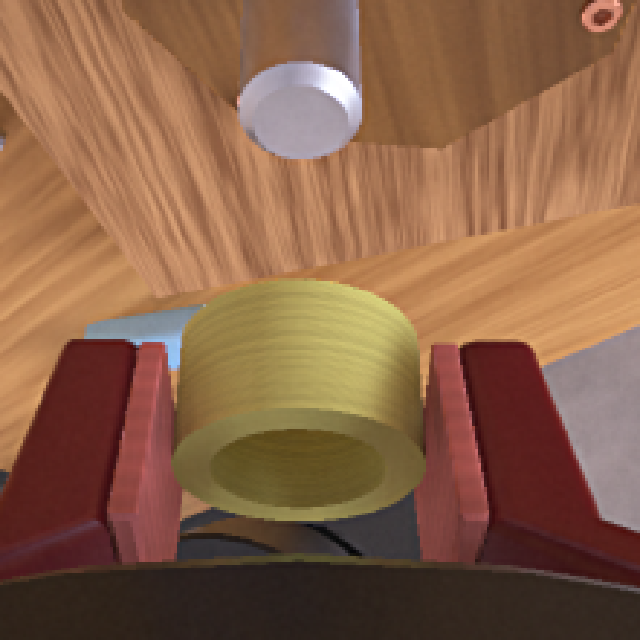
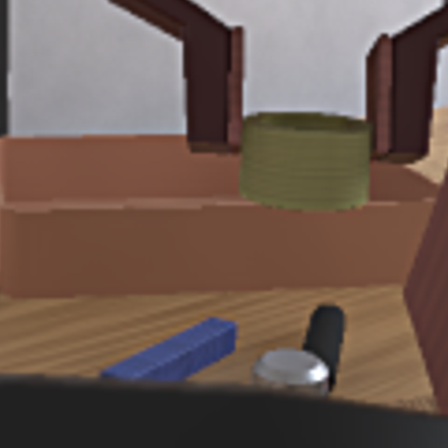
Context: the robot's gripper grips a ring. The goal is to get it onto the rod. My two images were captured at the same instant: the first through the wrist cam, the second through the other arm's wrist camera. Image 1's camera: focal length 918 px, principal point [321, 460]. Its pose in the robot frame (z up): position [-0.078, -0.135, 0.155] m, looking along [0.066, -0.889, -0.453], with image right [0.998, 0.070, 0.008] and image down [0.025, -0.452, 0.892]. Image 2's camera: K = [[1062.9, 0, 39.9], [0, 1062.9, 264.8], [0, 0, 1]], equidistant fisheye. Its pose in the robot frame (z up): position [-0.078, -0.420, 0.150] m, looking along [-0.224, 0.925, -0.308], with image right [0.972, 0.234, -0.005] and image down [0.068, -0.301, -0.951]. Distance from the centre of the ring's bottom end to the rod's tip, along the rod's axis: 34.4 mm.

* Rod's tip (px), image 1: [300, 124]
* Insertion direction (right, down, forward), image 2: [0.00, 0.95, 0.31]
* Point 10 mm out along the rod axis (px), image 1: [300, 184]
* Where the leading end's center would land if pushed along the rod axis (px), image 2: [291, 358]
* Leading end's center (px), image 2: [303, 195]
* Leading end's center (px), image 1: [299, 351]
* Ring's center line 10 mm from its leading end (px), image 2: [306, 144]
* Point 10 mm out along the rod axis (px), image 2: [294, 314]
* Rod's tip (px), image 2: [291, 360]
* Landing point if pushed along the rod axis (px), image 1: [300, 118]
